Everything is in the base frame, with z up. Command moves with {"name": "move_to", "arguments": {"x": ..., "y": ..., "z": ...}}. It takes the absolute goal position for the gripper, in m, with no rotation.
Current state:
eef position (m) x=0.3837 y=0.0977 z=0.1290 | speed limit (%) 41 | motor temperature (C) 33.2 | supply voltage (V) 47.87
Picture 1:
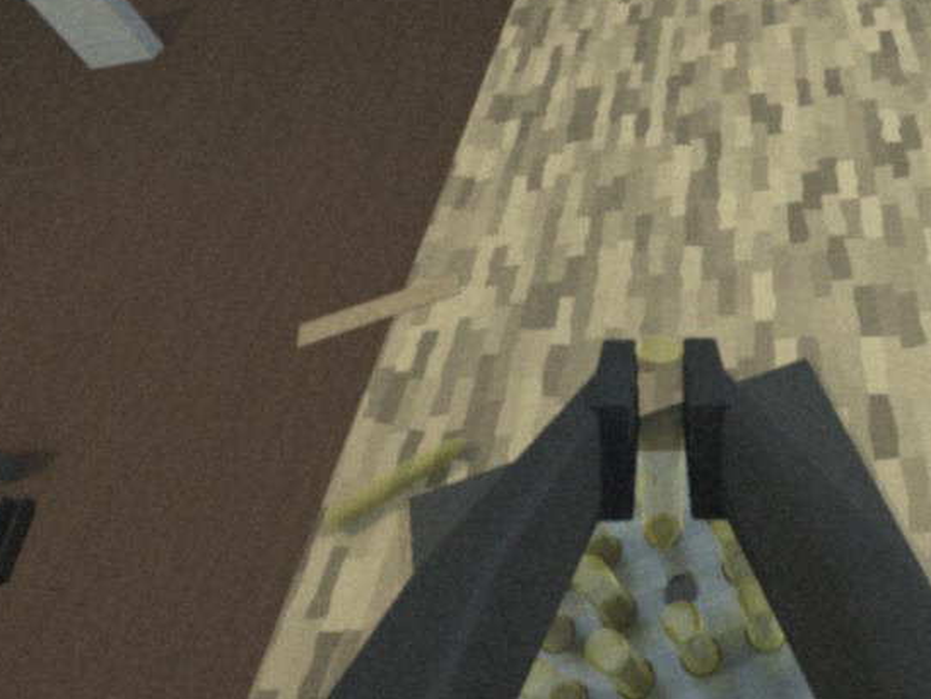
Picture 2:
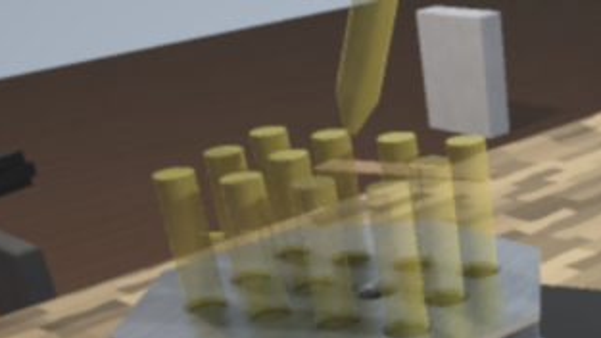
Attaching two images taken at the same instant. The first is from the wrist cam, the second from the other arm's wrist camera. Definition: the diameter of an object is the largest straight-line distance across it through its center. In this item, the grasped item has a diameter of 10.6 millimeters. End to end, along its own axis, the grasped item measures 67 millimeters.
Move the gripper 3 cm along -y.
{"name": "move_to", "arguments": {"x": 0.3837, "y": 0.0677, "z": 0.1290}}
